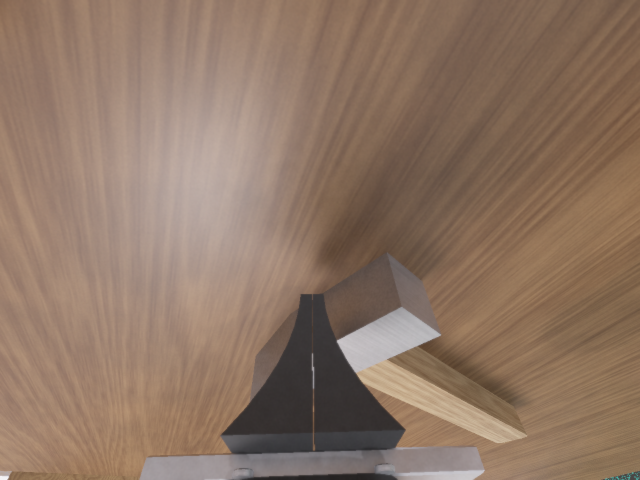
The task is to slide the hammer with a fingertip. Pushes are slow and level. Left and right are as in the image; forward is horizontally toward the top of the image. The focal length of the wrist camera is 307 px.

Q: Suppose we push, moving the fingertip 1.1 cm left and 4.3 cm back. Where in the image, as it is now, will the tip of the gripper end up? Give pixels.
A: [290, 356]

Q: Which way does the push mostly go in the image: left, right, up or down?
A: down

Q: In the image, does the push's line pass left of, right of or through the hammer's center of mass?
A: Left of it

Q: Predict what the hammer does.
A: It slides, and turns counterclockwise by about 15° (seen from above).
